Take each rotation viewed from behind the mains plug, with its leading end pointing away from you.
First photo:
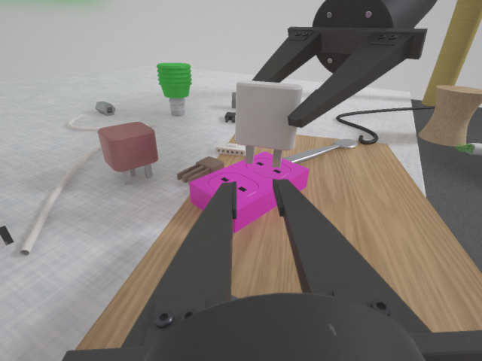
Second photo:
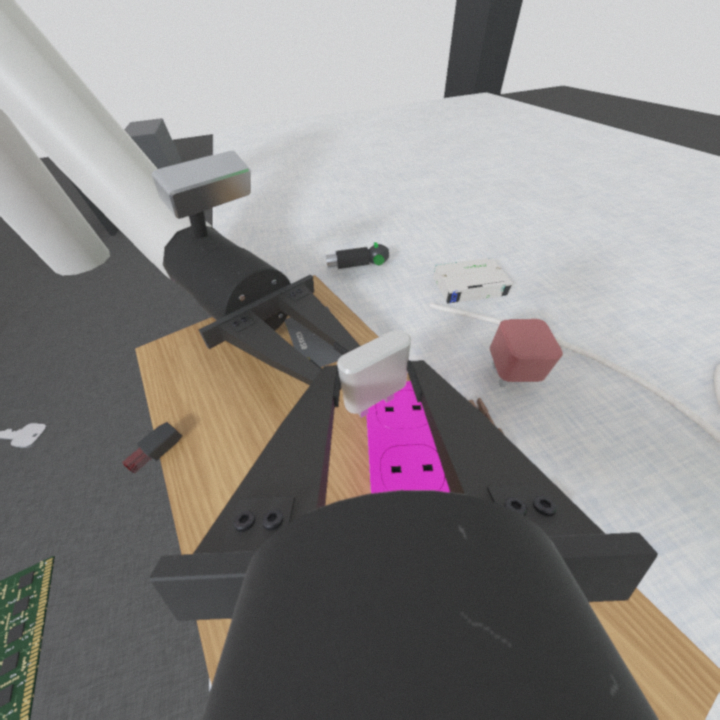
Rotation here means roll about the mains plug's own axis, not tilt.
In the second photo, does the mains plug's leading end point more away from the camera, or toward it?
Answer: Away
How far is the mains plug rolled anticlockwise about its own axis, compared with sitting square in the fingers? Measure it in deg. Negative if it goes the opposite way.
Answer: +29.7
